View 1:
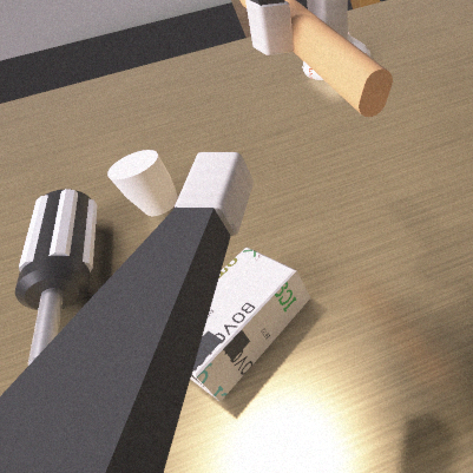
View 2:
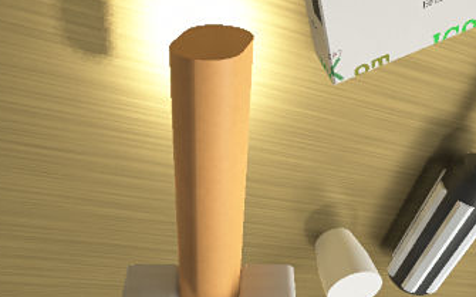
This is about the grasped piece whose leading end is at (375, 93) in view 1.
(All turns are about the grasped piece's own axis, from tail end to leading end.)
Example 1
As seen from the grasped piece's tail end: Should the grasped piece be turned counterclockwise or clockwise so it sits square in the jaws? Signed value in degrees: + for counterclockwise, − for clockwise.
-15
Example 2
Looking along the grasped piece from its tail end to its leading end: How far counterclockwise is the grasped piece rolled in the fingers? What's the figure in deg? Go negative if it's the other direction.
15
